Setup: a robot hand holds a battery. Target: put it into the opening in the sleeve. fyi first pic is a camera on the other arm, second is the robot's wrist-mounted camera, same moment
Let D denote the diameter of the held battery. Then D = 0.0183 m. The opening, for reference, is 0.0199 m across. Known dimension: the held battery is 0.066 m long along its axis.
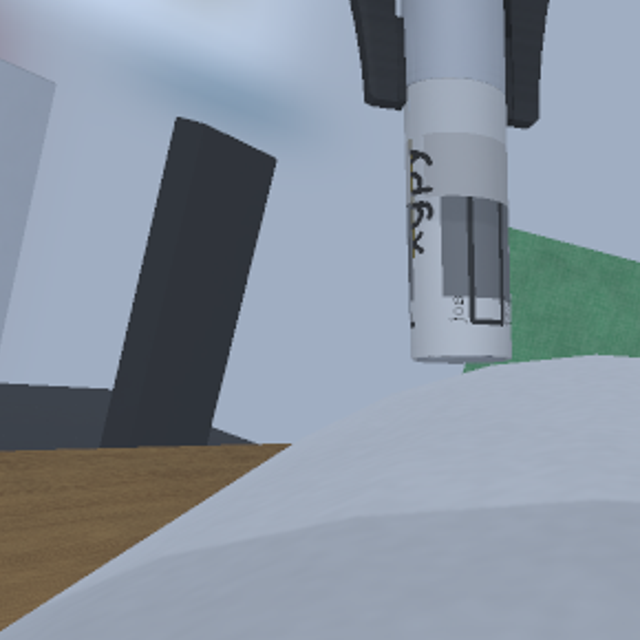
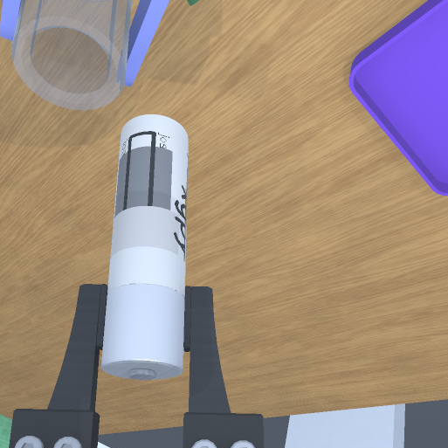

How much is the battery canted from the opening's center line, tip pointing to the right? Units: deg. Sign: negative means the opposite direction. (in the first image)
0
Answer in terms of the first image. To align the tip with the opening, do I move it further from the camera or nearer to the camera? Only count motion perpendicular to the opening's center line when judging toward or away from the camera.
Nearer
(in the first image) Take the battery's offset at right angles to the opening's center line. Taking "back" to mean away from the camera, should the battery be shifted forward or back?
forward
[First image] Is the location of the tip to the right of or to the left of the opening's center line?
Left
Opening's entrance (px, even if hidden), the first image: [596, 415]
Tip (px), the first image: [461, 360]
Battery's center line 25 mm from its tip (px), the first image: [458, 223]
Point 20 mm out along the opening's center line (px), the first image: [595, 305]
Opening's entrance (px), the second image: [70, 68]
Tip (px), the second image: [154, 138]
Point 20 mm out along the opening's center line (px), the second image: [61, 130]
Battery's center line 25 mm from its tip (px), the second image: [150, 217]
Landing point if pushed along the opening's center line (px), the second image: [156, 108]
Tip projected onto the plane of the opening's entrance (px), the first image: [463, 417]
